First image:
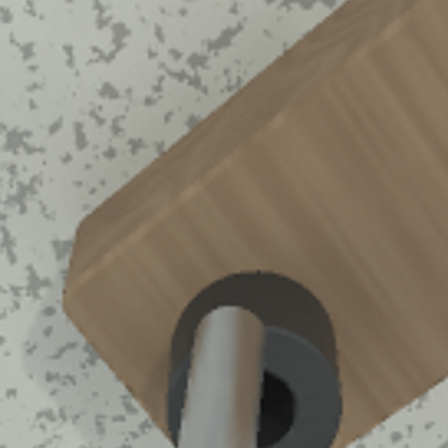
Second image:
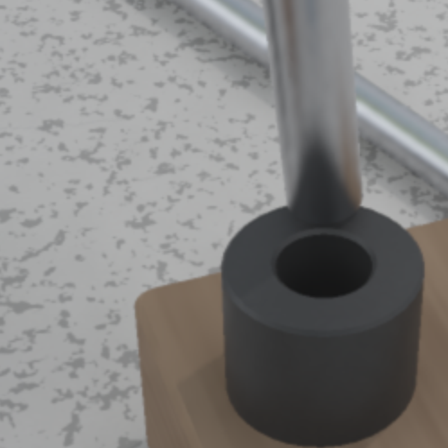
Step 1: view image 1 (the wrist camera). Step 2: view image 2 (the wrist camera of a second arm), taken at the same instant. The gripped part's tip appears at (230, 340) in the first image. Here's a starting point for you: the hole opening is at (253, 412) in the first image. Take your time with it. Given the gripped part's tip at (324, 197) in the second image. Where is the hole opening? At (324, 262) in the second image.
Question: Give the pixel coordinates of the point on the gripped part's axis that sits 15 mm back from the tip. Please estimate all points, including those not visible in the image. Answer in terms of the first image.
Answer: (221, 411)

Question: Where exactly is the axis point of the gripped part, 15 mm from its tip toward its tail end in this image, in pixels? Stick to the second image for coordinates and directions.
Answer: (313, 84)

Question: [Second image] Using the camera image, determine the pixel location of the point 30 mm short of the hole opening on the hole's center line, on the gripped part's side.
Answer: (328, 4)

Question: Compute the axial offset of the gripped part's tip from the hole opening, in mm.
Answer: 1

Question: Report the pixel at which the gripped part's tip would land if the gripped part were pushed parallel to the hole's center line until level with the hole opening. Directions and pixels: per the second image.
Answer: (324, 203)

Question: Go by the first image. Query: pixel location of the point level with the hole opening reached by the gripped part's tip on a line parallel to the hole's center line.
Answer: (230, 337)

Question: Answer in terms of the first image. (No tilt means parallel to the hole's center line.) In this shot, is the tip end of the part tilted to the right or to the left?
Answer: It's tilted to the right.

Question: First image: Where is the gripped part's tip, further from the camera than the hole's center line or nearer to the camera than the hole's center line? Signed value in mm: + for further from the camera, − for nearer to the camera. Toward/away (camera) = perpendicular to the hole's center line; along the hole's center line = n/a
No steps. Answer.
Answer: -9

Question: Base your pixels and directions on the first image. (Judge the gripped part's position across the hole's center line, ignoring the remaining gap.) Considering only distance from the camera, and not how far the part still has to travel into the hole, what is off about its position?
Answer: It is too close to the camera

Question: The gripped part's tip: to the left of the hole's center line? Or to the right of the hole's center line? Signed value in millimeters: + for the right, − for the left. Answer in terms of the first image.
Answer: -2

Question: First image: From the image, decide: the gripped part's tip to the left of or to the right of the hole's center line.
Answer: Left

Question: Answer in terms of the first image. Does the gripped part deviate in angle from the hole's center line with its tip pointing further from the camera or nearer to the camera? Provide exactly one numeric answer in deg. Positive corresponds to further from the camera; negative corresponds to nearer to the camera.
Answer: -5

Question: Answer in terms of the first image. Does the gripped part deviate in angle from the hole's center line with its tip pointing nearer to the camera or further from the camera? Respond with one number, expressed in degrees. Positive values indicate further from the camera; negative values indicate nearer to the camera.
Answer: -5
